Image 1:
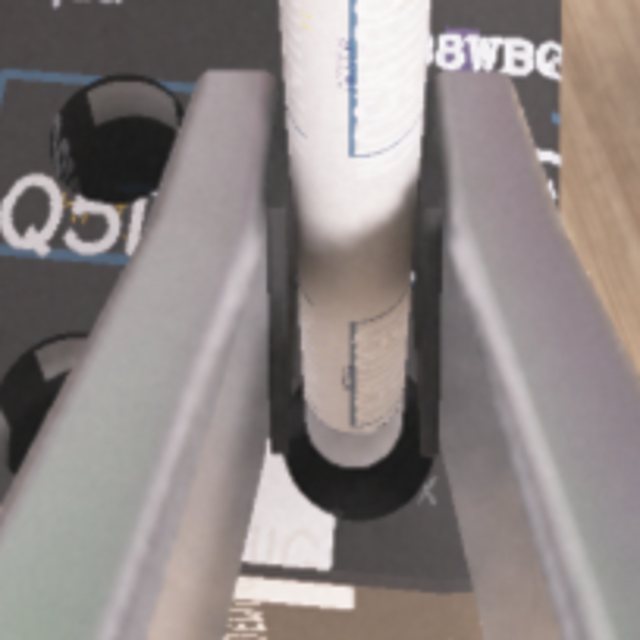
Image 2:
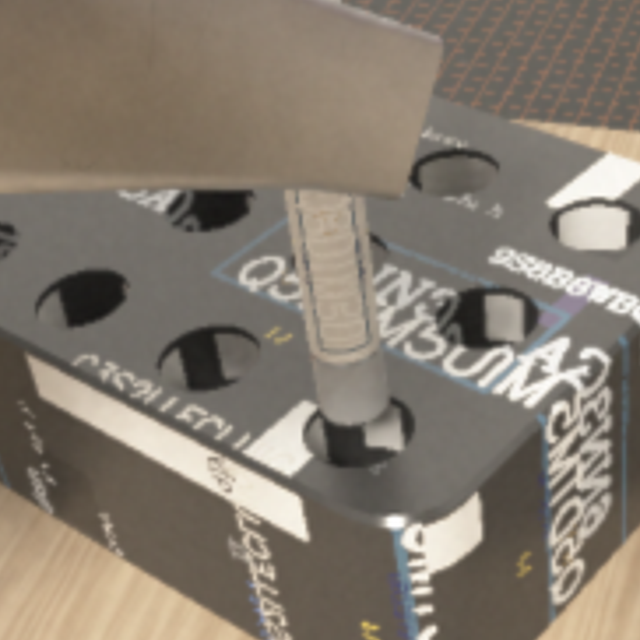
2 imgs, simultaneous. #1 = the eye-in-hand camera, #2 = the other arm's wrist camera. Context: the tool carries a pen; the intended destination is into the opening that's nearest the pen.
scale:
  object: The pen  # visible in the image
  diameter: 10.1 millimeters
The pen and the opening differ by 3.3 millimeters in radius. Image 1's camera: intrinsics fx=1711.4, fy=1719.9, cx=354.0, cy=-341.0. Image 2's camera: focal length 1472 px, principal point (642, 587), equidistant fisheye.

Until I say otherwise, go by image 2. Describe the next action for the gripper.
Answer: It's lined up and straight, so slide it straight in.
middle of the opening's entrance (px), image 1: (358, 436)
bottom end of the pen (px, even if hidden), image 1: (354, 419)
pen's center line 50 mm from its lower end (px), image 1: (354, 228)
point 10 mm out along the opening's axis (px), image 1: (359, 406)
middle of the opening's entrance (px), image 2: (358, 428)
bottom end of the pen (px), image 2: (355, 406)
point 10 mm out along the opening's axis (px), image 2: (350, 376)
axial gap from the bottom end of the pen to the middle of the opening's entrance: 3.6 mm
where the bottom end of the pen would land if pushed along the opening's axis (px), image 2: (358, 425)
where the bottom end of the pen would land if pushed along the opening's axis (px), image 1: (354, 430)
